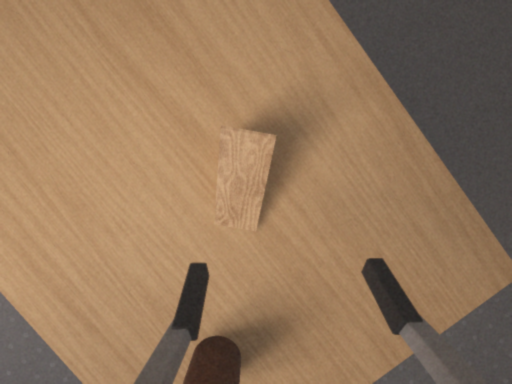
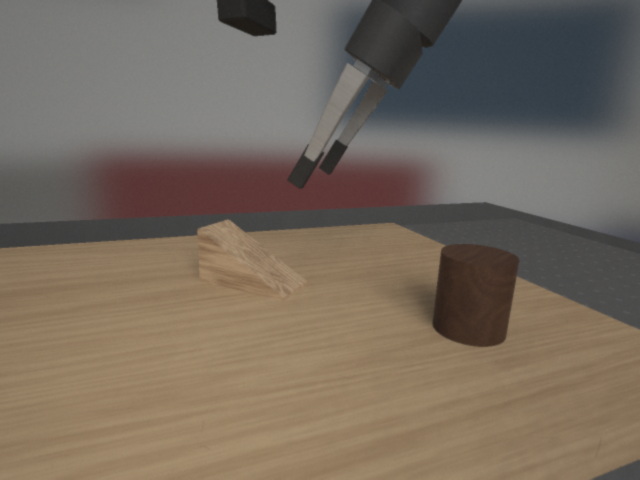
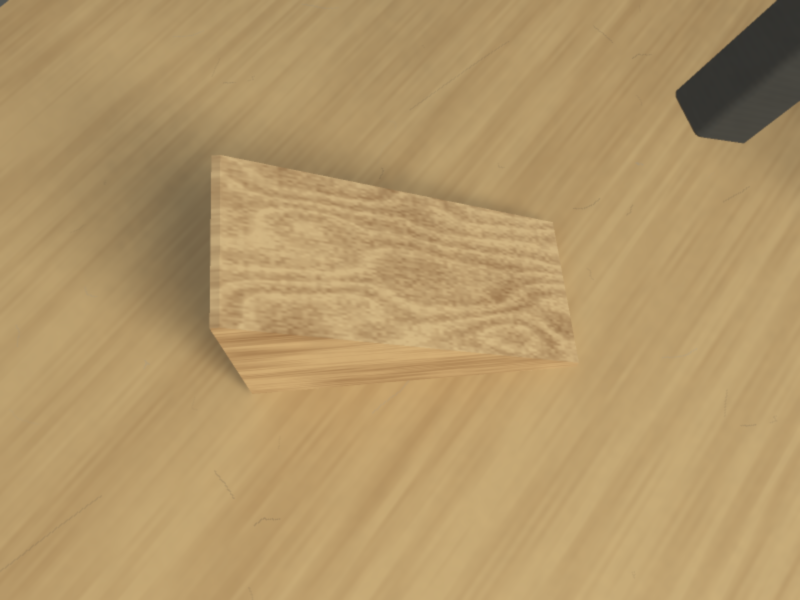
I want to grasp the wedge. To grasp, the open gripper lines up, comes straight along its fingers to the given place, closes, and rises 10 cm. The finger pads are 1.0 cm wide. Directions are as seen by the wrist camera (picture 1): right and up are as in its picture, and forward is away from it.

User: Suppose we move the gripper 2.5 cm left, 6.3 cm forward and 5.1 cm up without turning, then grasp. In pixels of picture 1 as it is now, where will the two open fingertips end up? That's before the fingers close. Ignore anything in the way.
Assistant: (195, 182) and (296, 180)

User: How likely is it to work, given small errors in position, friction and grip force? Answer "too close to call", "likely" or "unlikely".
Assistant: too close to call
